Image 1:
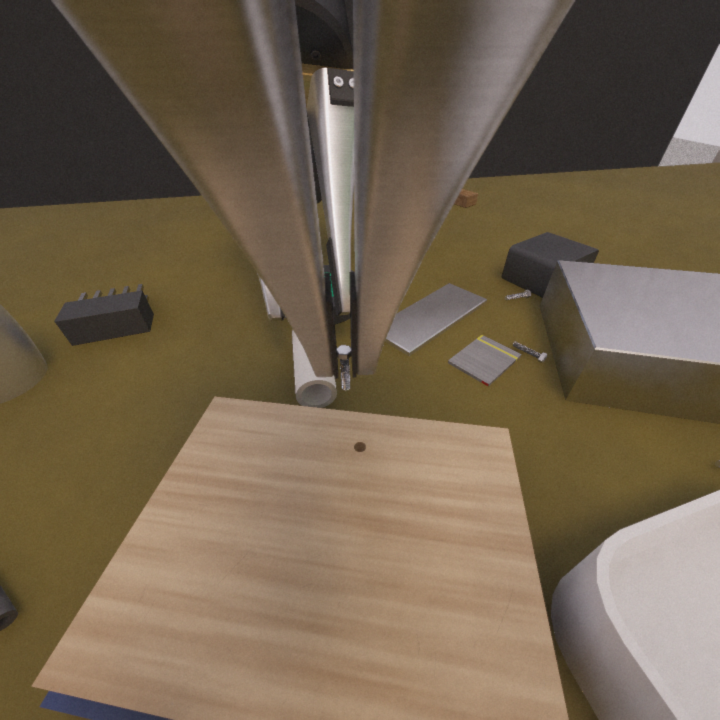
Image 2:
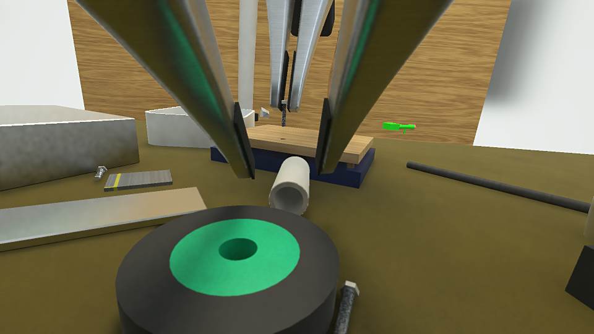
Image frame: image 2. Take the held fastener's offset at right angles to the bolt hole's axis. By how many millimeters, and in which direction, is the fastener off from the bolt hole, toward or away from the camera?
17 mm toward the camera
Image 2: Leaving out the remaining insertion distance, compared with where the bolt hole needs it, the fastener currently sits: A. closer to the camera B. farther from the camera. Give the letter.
A
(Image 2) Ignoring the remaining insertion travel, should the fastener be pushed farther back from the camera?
Yes.
